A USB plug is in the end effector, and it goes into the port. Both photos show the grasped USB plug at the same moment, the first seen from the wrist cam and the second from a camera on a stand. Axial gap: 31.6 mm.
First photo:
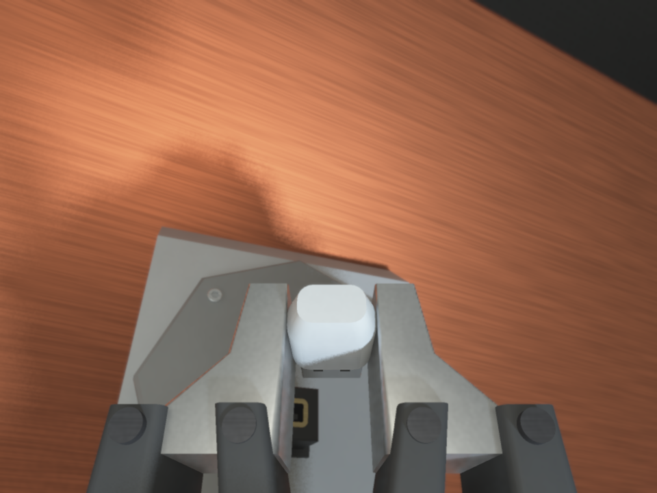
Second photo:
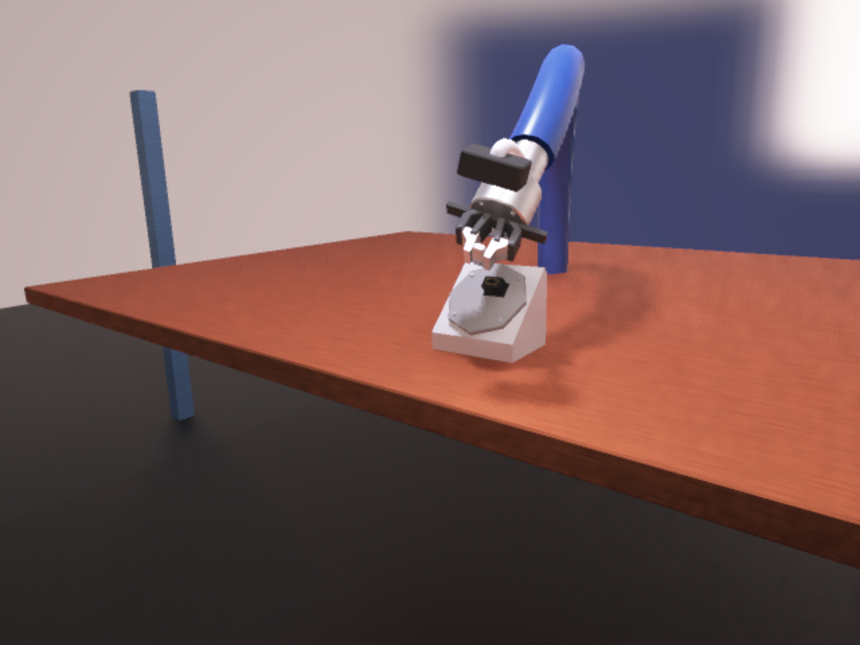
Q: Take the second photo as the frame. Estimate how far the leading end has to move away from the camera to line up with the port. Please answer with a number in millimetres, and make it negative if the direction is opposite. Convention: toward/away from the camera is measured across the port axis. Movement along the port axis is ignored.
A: 0.4
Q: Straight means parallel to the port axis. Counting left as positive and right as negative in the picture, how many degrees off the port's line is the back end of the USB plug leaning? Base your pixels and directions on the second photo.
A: -15.6°
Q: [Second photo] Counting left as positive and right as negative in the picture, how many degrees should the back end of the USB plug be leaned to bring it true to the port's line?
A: 15.6°
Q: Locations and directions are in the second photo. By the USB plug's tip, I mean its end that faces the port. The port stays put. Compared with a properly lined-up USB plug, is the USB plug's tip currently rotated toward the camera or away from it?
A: The tip is rotated 15.6° away from the camera.
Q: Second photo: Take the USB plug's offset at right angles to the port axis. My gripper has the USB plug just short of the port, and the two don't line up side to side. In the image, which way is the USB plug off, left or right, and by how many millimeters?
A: Left, 2.5 mm
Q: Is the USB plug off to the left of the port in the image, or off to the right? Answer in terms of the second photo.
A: It's off to the left.
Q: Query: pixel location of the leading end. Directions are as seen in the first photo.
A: (331, 367)
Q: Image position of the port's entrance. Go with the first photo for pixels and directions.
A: (281, 411)
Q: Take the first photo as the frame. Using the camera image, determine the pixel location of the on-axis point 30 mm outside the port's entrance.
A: (322, 378)
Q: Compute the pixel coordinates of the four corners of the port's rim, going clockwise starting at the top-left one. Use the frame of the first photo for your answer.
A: (258, 400), (303, 403), (303, 422), (257, 419)
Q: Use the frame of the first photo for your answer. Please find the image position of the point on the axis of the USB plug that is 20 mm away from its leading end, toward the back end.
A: (331, 331)
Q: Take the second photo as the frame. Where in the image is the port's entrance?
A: (491, 281)
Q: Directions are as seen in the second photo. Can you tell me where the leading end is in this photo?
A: (479, 264)
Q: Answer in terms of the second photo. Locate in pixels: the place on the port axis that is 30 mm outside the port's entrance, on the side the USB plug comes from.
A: (481, 263)
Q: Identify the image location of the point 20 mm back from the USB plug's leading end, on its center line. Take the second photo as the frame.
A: (478, 252)
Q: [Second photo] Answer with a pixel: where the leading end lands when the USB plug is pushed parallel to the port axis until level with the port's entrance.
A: (489, 282)
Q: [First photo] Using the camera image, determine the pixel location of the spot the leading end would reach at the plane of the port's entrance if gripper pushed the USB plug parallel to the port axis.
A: (286, 403)
